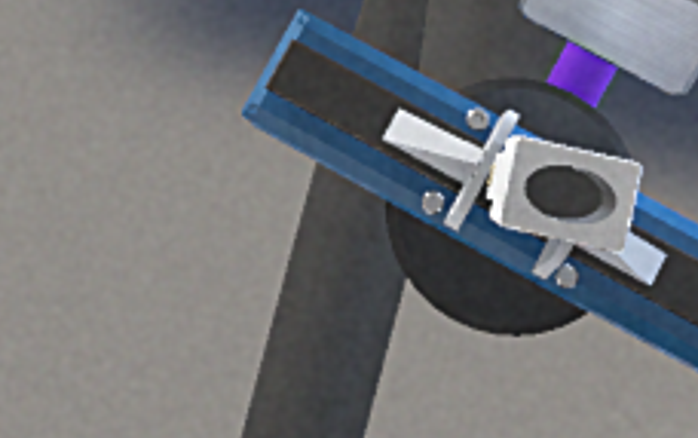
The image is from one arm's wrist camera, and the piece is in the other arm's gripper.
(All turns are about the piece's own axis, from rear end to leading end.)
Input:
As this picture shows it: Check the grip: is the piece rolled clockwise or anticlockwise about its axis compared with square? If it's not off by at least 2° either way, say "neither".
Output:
anticlockwise
